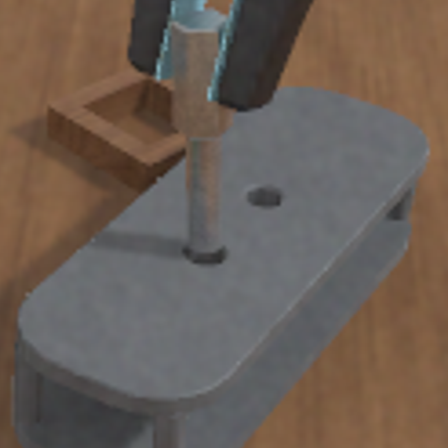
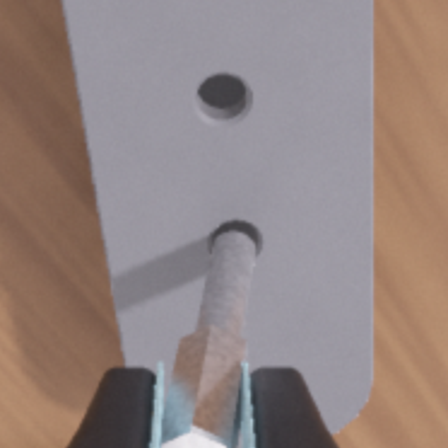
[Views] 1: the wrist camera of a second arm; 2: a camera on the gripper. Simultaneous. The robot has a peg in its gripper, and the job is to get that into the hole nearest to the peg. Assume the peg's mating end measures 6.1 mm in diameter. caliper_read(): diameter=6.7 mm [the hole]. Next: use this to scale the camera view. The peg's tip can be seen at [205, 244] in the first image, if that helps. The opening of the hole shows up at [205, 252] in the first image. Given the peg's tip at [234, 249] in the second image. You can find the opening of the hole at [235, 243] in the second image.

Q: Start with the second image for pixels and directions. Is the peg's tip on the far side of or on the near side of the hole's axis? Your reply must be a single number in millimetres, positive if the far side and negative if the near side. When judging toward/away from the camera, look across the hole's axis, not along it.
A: 0.0

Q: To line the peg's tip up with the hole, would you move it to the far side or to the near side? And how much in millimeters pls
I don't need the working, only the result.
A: 0.0 mm

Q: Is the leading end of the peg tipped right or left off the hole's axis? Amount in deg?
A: right, 8°

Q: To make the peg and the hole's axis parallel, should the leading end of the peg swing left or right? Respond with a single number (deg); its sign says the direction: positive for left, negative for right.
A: +8
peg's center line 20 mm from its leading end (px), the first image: [203, 140]
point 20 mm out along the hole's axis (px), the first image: [217, 153]
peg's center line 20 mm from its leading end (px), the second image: [217, 340]
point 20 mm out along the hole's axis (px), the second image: [239, 333]
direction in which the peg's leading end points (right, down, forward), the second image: [0.13, -0.64, 0.76]
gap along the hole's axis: 1.6 mm
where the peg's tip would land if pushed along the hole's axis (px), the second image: [233, 243]
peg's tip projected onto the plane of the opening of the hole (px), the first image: [204, 252]

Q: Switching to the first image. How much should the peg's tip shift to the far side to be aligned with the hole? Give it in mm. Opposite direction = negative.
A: -0.1
